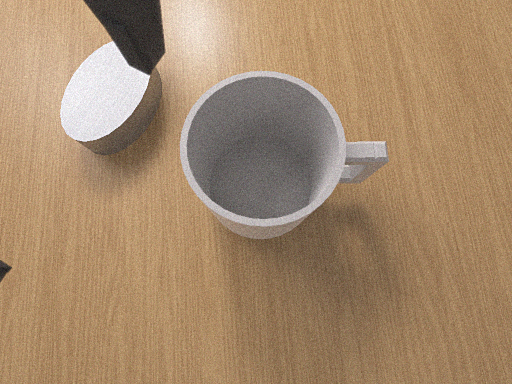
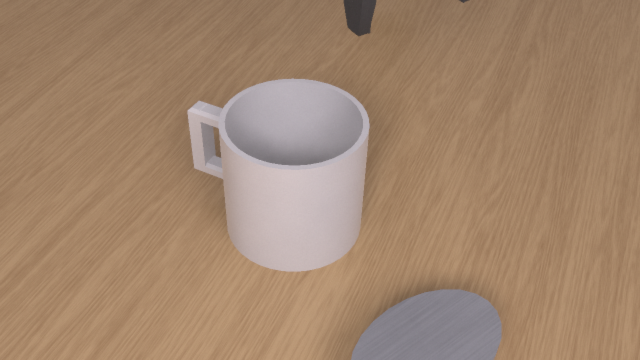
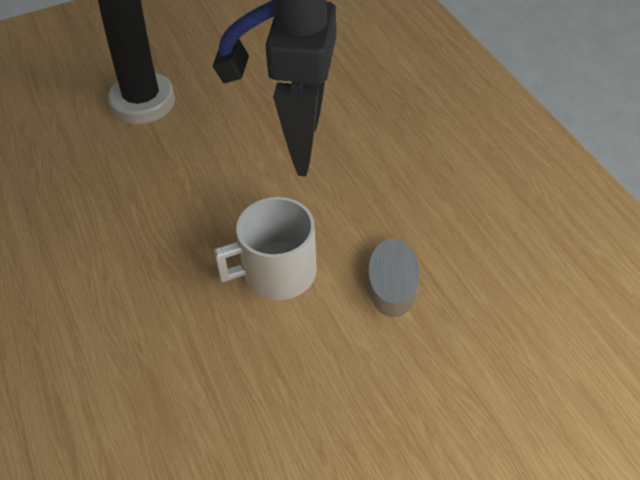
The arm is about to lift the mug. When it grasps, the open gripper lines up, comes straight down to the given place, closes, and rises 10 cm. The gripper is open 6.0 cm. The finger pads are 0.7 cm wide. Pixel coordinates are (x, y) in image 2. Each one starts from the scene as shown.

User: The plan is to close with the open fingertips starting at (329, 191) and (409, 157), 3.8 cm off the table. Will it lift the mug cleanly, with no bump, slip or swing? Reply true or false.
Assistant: true

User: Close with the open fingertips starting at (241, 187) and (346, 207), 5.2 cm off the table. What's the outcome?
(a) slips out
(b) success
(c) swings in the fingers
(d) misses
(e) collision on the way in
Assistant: e

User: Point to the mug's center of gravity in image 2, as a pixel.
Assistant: (285, 179)

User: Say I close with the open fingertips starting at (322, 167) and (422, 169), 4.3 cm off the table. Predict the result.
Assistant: It's held firmly, and lifts cleanly.

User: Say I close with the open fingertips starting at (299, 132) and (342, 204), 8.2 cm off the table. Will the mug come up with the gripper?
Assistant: No.

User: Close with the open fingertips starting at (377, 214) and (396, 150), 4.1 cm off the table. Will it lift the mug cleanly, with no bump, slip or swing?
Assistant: No.

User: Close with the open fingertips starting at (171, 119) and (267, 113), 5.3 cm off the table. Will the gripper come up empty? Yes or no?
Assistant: Yes

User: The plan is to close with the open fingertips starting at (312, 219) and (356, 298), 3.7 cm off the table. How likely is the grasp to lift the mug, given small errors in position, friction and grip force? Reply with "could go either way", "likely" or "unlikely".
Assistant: could go either way
